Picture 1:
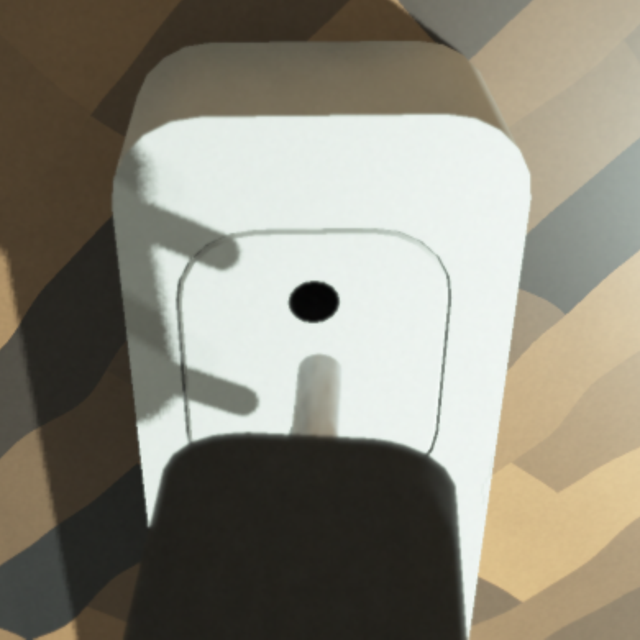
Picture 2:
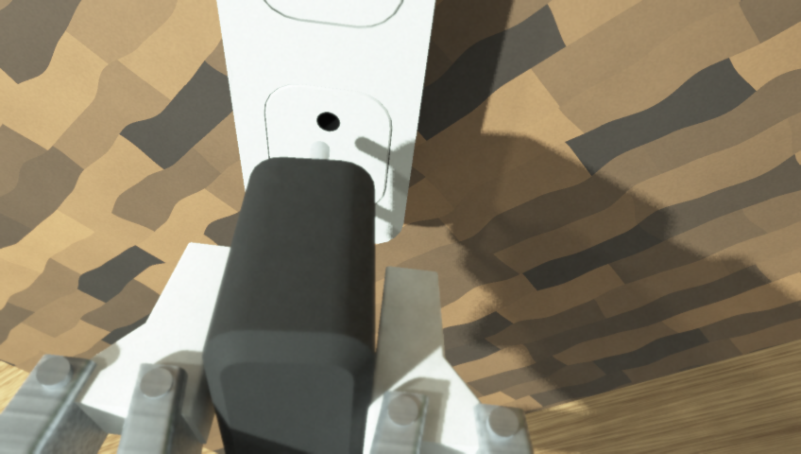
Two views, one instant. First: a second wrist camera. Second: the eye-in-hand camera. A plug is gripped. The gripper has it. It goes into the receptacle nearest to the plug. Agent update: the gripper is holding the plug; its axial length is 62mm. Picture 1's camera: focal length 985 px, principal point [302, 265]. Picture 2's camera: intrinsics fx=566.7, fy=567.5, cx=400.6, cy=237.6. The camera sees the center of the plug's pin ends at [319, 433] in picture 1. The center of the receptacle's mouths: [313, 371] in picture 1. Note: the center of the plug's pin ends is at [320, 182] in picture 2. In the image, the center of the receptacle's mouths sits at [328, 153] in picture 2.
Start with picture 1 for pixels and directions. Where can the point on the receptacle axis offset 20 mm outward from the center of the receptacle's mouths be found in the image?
[321, 499]
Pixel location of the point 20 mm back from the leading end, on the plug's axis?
[307, 598]
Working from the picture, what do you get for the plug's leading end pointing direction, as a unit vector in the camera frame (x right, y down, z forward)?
[0.07, -0.60, 0.80]
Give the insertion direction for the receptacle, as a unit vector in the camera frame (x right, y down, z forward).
[-0.03, -0.53, 0.85]
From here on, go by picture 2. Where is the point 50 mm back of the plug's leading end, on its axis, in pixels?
[299, 362]
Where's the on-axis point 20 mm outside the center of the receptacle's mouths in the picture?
[313, 210]
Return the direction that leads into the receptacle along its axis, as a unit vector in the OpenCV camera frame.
[0.07, -0.73, 0.67]
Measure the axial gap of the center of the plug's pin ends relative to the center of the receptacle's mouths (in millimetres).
10.5 mm
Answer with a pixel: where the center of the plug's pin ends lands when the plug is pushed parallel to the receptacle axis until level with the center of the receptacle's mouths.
[327, 153]
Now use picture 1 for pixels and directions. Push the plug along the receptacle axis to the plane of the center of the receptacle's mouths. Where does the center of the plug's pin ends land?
[315, 370]
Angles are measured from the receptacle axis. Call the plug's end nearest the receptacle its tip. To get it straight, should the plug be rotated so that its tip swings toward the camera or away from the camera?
Away from the camera
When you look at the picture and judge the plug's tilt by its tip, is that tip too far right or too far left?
The tip is too far right.
